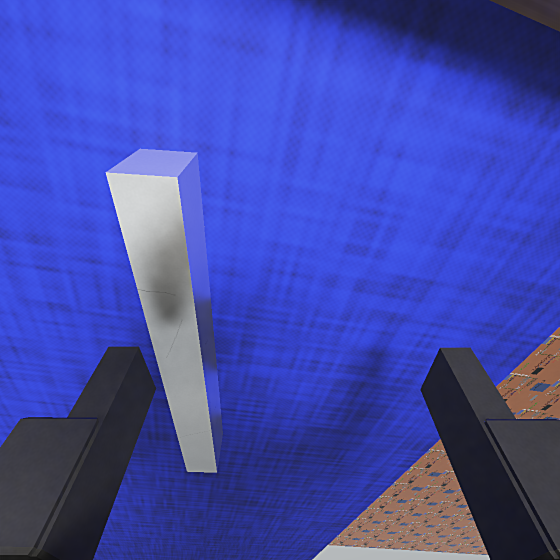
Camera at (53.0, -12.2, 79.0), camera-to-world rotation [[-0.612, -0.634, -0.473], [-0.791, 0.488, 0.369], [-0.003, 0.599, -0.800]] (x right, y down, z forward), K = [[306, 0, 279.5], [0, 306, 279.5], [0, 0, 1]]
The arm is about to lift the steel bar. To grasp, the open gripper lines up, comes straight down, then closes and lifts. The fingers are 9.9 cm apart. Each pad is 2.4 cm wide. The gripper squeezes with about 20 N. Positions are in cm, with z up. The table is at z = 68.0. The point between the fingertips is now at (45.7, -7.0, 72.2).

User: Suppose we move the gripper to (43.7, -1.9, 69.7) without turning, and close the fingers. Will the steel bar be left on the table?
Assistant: No.

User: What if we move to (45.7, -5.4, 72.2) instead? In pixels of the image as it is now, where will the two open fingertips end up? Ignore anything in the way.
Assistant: (123, 382) and (388, 383)

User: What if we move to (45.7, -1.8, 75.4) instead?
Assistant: (17, 506) and (314, 507)

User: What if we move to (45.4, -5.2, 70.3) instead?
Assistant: (143, 350) and (373, 350)
